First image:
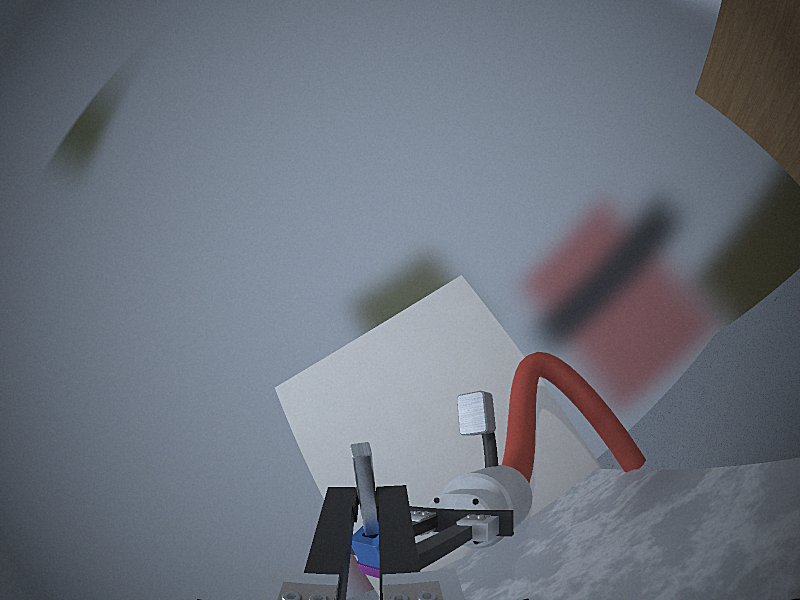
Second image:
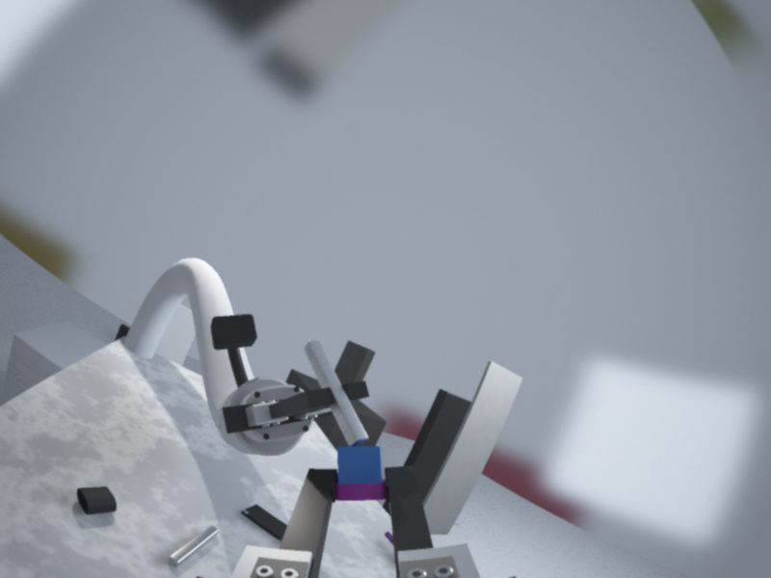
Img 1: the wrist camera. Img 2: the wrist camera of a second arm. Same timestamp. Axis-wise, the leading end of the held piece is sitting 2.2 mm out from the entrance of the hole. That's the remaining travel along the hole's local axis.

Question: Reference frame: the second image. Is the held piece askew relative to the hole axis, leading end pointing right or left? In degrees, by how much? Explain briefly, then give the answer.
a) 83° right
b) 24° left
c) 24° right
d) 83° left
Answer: Leading end at [359, 442]
50 mm back along its center line: [321, 366]
If it were straight, that would be at [356, 352]
The difference has a component of 35.5 px left
At about 1.76 px/mm, that's 35.5 / 1.76 = 20.2 mm
Its rear end leans asin(20.2 / 50) = 24° that way, so its leading end points right
=> c

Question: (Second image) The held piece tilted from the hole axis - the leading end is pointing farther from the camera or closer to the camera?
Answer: Closer

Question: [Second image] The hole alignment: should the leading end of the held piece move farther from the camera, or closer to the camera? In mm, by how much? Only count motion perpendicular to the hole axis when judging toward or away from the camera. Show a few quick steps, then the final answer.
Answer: The second image: leading end at [359, 442], hole at [359, 447]
The first image: leading end at [371, 529], hole at [372, 532]
Let g be the gap along the axis, d the offset away from the second image's camera, and s the offset to the right in the second image
s ≈ -0.1 mm
In the second image it looks 2.2 mm out along the axis: 1.0 g - 0.01 d = 2.2
In the first image it looks 0.2 mm across the axis (right is positive): -0.72 d - 0.69 s = 0.2
Solving: g = 2.2 mm, d = -0.2 mm
=> 0.2 mm farther

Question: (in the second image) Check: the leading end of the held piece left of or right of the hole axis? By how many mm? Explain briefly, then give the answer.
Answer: Leading end at [359, 442], hole at [359, 447]
Gap along the axis ≈ 2.2 mm
Pushed straight in, it lands at [359, 447]
Its miss has a component of 0.2 px left
Scale that way ≈ 1.95 px/mm
Offset = 0.2 / 1.95 = 0.1 mm
=> 0.1 mm left

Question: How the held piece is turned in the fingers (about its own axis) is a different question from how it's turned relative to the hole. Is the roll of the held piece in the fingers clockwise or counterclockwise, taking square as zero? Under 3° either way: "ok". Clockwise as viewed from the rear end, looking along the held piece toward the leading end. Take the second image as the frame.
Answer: Counterclockwise
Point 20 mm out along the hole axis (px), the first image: [360, 504]
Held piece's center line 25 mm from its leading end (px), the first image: [368, 504]
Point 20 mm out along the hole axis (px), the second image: [358, 409]
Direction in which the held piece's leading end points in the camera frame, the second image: [0.47, 0.68, -0.57]
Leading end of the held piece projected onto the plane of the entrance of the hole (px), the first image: [372, 531]

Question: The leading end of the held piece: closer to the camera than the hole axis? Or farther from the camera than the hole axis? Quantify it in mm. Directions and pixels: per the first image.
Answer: 0.1 mm farther

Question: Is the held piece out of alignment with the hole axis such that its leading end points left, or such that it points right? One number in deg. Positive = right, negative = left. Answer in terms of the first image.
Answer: -7

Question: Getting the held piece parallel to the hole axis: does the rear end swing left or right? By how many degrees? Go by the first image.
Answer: 7° left
